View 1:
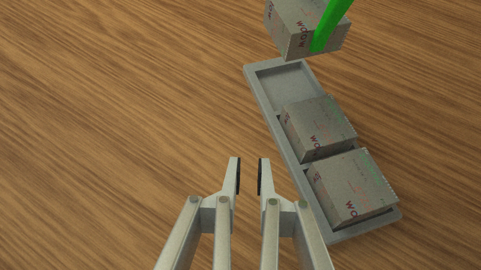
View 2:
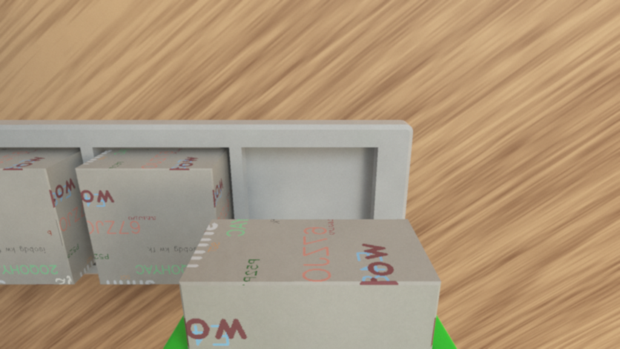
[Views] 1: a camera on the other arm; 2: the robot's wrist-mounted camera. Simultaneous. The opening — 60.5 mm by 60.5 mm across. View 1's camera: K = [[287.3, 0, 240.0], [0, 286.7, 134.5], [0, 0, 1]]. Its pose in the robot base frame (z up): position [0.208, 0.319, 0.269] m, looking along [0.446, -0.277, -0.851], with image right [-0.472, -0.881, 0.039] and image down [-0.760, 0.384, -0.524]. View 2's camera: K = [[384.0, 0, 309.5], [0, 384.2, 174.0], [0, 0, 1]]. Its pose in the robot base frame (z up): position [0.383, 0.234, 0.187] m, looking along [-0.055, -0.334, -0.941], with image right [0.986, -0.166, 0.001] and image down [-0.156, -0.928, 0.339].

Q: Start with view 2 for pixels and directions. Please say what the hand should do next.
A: It's lined up and straight, so guide it straight in.
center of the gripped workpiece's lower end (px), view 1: (300, 36)
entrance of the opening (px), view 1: (288, 84)
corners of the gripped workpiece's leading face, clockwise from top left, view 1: (262, 23), (313, 14), (339, 50), (285, 62)
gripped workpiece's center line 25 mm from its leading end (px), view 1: (306, 12)
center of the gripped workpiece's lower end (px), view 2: (309, 299)
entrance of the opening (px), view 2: (309, 209)
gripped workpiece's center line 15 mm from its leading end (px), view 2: (309, 335)
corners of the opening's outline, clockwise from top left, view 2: (241, 147), (378, 147), (370, 265), (248, 265)
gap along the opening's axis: 67.2 mm
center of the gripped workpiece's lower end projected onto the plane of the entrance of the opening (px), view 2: (309, 206)
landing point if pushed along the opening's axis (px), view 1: (287, 84)
